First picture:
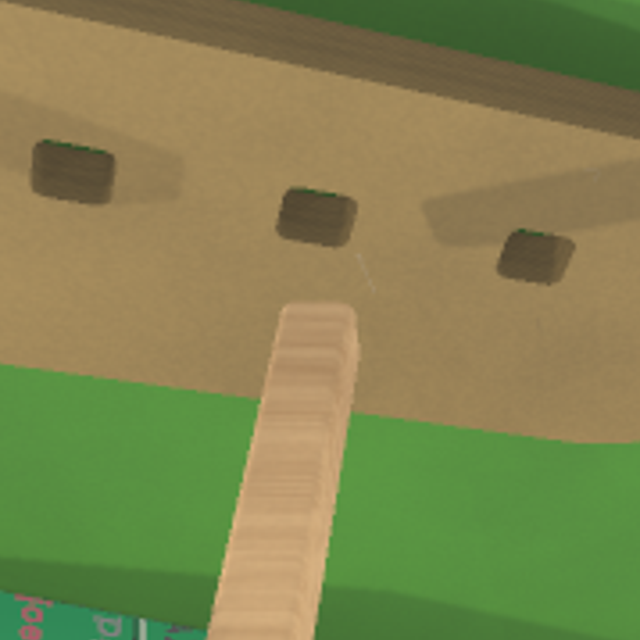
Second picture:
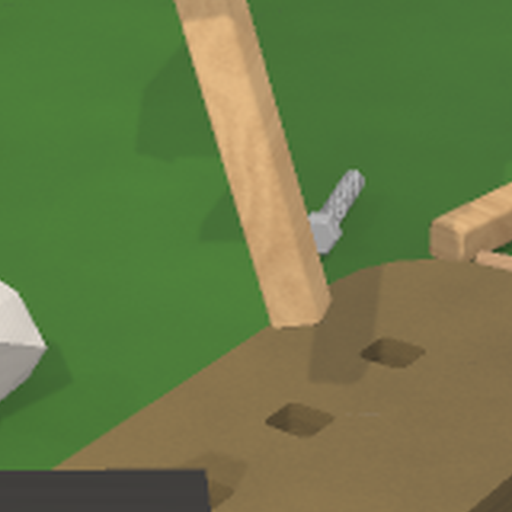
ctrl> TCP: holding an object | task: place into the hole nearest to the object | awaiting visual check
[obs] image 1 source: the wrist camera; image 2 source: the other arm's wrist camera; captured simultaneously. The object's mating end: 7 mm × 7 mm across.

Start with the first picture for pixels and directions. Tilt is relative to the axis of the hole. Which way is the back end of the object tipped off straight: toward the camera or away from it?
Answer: The back end is tipped toward the camera.

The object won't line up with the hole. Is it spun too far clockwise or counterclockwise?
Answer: It's spun 18° too far counterclockwise.

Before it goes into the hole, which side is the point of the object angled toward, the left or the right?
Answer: It's angled toward the right.

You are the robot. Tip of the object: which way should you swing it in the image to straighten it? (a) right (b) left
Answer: b

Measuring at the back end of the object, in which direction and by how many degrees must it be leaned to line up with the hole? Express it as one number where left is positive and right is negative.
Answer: -7°
